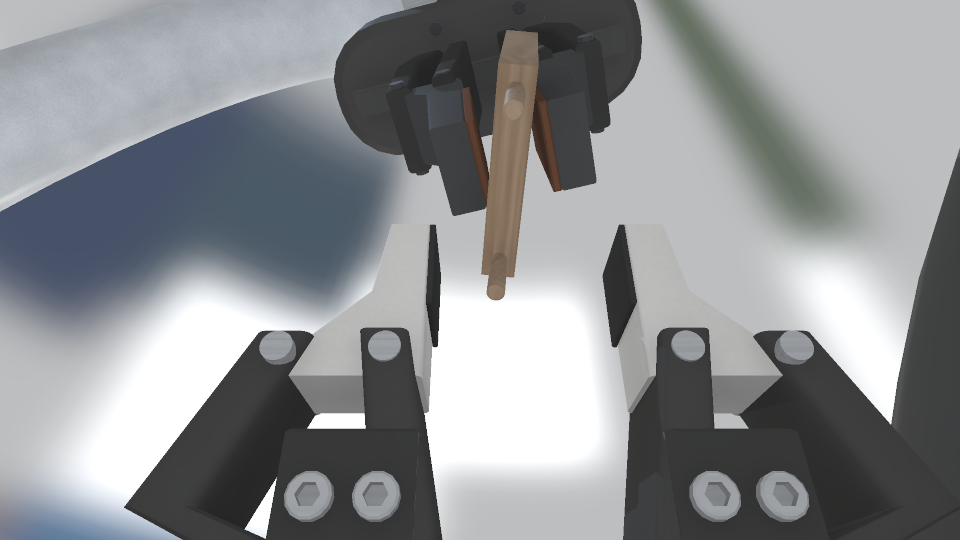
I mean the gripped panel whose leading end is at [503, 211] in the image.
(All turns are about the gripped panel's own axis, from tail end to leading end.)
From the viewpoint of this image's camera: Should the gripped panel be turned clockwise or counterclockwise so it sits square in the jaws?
Counterclockwise
